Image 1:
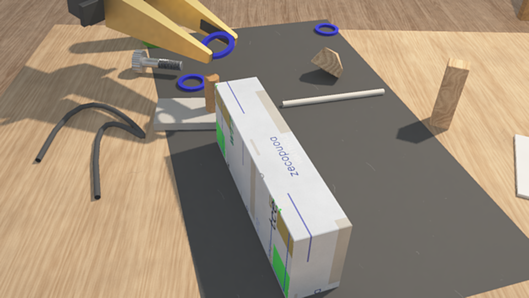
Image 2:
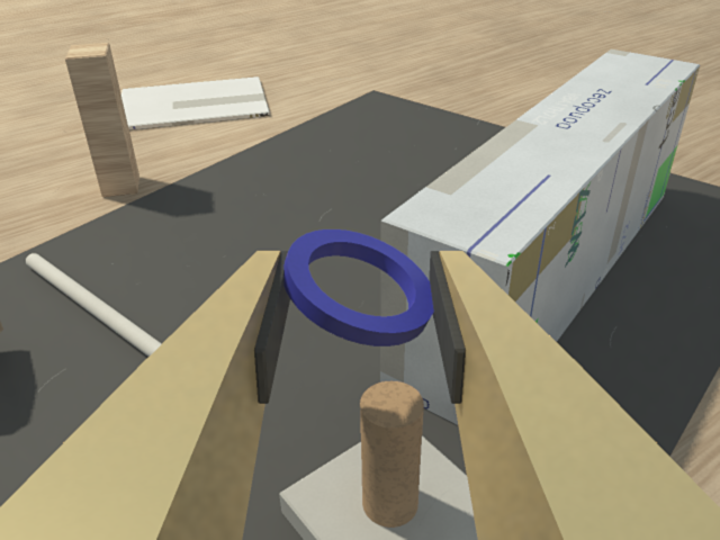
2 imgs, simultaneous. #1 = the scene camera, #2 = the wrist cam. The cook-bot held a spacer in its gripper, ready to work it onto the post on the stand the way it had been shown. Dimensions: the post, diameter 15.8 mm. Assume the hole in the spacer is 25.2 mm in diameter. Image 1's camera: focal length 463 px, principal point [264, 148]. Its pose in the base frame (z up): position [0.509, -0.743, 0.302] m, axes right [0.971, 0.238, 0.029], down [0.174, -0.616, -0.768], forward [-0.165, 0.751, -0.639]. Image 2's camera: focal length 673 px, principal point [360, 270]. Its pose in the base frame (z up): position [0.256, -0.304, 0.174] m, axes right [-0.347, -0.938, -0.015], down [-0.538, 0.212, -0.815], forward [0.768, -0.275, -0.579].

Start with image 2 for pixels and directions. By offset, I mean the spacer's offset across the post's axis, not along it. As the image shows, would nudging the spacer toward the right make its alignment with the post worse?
No
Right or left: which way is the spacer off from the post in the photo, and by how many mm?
Left, 8.3 mm
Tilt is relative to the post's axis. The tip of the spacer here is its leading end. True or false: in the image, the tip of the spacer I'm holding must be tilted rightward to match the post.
True
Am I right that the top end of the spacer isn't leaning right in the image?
No
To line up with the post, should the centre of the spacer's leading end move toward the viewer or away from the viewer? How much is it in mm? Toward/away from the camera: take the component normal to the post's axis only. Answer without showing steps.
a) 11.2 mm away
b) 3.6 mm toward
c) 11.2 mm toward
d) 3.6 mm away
b
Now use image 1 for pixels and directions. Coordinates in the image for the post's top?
[211, 77]
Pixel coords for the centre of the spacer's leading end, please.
[218, 46]
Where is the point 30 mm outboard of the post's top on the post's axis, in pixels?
[210, 51]
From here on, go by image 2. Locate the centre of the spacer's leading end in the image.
[356, 291]
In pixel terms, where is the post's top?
[392, 403]
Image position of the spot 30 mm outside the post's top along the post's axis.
[393, 309]
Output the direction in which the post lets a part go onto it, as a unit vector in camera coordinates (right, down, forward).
[0.02, 0.82, 0.58]
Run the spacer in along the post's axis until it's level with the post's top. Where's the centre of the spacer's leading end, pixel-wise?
[358, 393]
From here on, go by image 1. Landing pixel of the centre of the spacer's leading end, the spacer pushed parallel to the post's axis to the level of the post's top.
[219, 75]
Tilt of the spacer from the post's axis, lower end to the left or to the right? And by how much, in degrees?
Right, 14 degrees
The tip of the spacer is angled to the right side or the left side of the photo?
It is angled to the right side.
